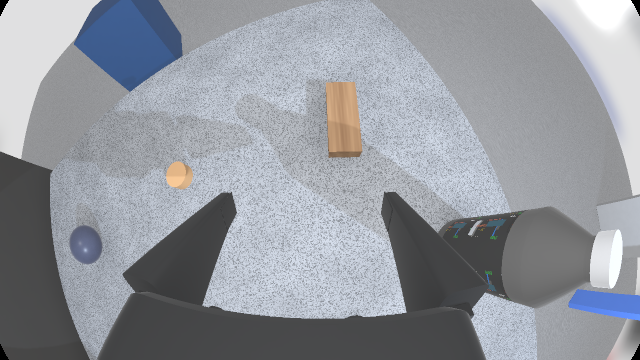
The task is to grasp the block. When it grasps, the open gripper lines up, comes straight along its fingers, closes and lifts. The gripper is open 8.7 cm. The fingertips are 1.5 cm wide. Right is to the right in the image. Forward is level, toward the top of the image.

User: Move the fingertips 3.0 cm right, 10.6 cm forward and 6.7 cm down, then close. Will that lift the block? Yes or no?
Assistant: No

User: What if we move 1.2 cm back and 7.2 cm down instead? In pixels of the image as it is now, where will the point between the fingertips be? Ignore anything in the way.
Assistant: [313, 225]

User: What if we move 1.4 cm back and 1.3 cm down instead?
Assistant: [308, 227]
